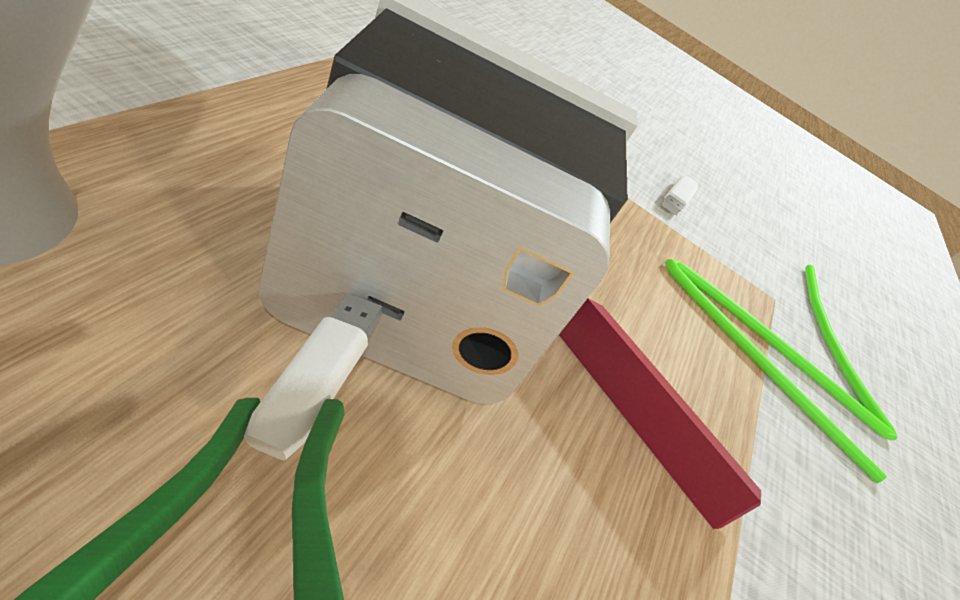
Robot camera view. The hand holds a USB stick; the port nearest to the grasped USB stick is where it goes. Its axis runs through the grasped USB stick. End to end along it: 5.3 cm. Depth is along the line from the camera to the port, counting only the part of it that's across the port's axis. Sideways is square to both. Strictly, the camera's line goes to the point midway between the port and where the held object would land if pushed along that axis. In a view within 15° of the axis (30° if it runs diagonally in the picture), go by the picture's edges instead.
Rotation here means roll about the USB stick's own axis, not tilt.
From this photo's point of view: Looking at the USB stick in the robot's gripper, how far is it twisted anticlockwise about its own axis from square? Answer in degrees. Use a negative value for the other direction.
-8

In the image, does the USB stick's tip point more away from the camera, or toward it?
away
